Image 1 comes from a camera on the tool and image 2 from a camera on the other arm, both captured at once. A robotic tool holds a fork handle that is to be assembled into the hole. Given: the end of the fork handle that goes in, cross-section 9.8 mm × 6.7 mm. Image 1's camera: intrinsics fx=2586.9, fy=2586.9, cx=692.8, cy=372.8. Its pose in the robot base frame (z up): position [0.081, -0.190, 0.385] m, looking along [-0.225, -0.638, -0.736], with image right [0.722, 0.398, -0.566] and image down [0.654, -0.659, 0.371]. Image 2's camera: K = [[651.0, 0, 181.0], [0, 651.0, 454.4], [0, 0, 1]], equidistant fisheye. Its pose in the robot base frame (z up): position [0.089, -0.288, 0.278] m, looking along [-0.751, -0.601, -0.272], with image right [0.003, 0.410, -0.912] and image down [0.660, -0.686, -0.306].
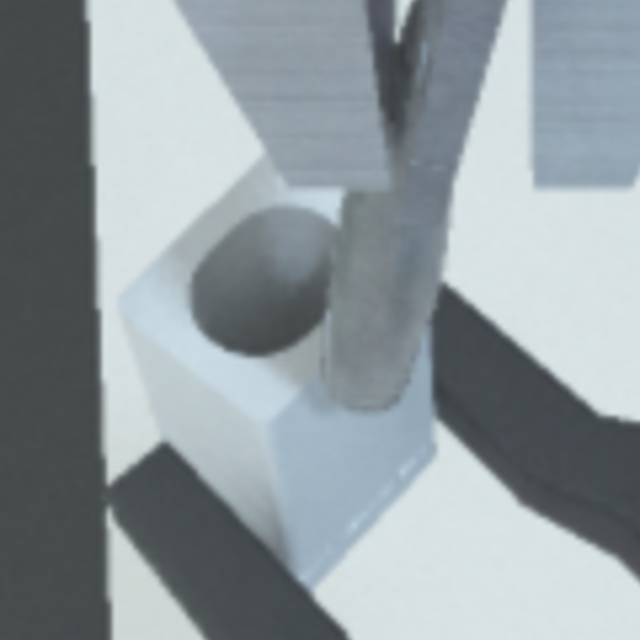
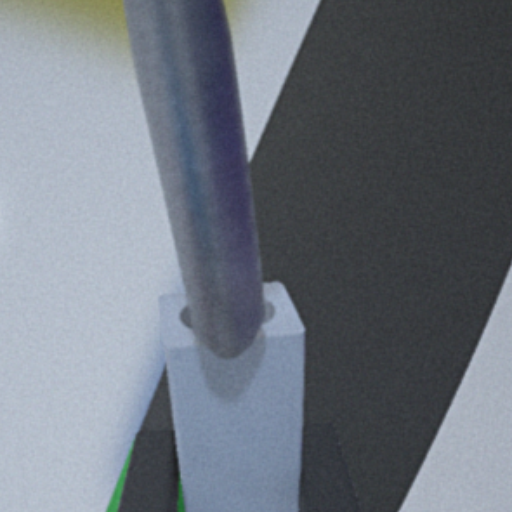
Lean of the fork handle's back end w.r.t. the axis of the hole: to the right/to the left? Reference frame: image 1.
Right

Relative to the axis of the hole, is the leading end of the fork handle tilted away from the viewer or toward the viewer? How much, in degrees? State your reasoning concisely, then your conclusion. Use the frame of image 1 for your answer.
Leading end at x=365, y=360
50 mm back along its center line: x=403, y=188
If it were straight, that would be at x=323, y=18
The difference has a component of 168.6 px toward the viewer
At about 15.35 px/mm, that's 168.6 / 15.35 = 11.0 mm
Its back end leans asin(11.0 / 50) = 13° that way, so its leading end points away from the viewer
=> 13° away

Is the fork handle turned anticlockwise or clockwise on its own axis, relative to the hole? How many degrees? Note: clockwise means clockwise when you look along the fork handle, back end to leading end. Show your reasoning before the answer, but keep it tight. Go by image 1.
Across its leading end, its midline runs from x=338, y=357 to x=392, y=363
Matched to the hole, that would run from x=345, y=342 to x=385, y=377
So it's rolled about 36° anticlockwise
=> 36° anticlockwise

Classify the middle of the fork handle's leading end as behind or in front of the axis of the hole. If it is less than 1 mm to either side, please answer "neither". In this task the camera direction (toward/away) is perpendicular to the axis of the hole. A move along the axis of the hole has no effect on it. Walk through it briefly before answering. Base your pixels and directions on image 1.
Image 1: leading end at x=365, y=360, hole at x=271, y=280
Image 2: leading end at x=233, y=343, hole at x=227, y=312
Let g be the gap along the axis, d the offset away from image 1's camera, and s the offset to the right in image 1
s ≈ 6.1 mm
In image 1 it looks -7.2 mm out along the axis: 0.43 g + 0.9 d - 0.03 s = -7.2
In image 2 it looks -4.0 mm out along the axis: 0.87 g + 0.41 d - 0.26 s = -4.0
Solving: g = 1.2 mm, d = -8.4 mm
=> In front

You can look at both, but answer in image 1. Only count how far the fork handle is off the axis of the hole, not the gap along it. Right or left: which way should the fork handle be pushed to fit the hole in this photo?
It should be pushed to the left.

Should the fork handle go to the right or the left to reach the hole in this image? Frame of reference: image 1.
The left

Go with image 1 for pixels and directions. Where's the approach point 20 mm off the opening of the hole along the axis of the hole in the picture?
x=247, y=158

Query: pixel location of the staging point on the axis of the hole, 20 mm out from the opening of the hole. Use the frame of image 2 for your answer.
x=218, y=176

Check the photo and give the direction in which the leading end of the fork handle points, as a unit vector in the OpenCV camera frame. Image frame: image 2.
[0.17, 0.58, 0.80]

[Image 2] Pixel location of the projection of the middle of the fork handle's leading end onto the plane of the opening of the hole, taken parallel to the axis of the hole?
x=234, y=351

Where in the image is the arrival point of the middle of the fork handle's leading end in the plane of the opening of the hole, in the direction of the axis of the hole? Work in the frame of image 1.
x=366, y=365

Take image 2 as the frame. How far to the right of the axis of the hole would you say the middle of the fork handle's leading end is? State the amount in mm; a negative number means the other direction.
+0.6
